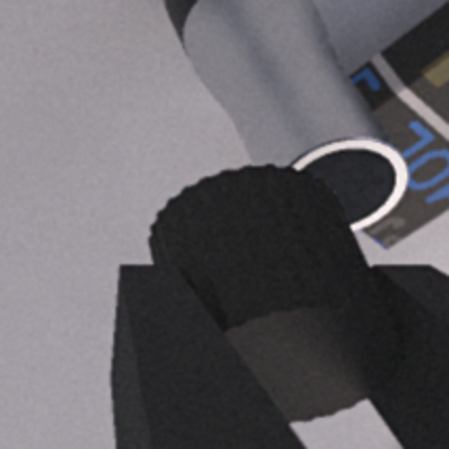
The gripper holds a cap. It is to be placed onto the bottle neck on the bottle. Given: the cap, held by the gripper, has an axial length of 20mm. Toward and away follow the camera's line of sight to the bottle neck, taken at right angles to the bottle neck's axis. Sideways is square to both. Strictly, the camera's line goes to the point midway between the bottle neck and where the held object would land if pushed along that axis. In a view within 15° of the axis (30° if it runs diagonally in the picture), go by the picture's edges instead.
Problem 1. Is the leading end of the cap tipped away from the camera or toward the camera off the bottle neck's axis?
toward
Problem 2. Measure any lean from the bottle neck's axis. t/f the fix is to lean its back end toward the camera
true
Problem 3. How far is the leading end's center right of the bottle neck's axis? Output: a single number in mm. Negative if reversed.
-12.2
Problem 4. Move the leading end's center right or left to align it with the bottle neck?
right
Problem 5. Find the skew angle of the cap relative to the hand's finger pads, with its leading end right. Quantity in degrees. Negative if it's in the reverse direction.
0
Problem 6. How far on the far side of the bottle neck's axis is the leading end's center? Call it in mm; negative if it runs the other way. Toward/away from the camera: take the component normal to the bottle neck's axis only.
-8.1
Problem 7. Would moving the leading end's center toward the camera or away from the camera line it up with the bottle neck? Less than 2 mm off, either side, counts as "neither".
away
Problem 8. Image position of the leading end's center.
[242, 228]
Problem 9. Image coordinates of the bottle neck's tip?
[341, 189]
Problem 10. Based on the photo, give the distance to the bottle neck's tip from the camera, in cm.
14.2 cm
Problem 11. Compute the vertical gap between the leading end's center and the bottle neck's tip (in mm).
7.9
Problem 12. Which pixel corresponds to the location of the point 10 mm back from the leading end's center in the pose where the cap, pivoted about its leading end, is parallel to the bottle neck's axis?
[268, 289]
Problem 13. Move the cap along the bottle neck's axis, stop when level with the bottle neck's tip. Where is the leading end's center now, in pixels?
[223, 186]
